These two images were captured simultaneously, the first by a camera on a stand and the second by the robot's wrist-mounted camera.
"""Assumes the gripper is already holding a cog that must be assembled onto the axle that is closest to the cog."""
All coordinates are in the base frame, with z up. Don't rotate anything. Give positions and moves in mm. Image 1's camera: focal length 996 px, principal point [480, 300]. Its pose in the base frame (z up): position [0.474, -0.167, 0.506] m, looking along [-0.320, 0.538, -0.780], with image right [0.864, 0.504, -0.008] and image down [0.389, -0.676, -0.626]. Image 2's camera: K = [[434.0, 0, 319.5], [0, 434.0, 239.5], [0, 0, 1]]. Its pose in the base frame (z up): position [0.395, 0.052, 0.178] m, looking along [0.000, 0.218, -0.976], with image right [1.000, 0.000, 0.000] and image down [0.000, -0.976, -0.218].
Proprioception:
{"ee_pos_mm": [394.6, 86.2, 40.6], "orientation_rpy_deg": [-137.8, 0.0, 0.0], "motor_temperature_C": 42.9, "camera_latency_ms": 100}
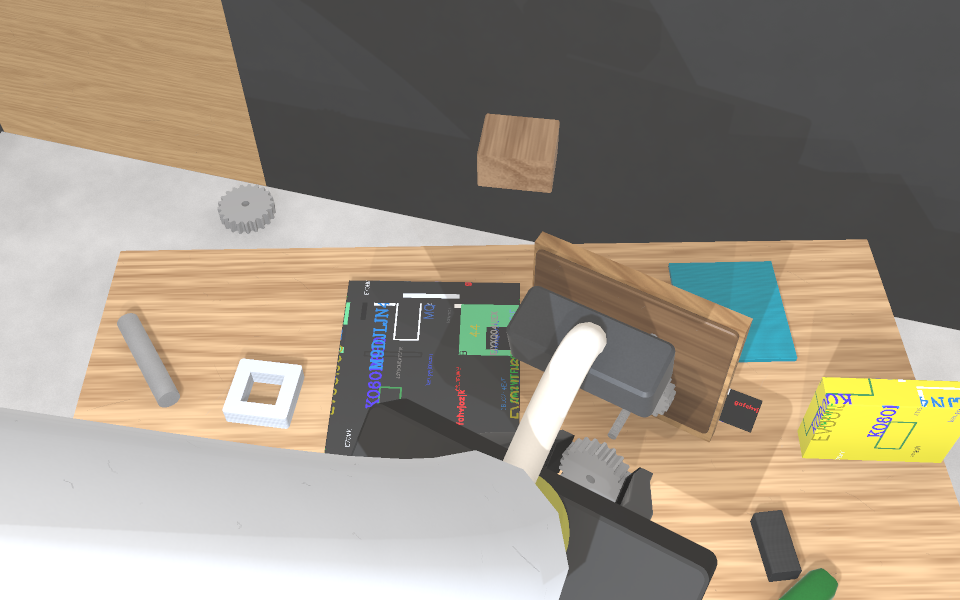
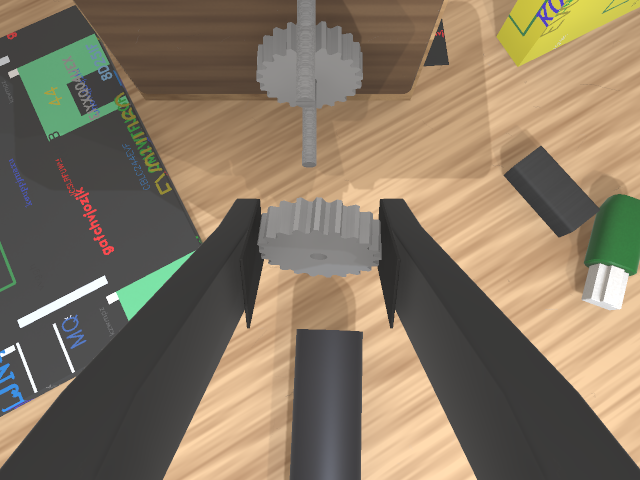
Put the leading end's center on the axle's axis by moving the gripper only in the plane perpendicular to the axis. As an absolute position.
[390.5, 86.2, 32.8]
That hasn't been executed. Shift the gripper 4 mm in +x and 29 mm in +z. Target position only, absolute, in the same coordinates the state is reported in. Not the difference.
[398.6, 86.2, 69.6]
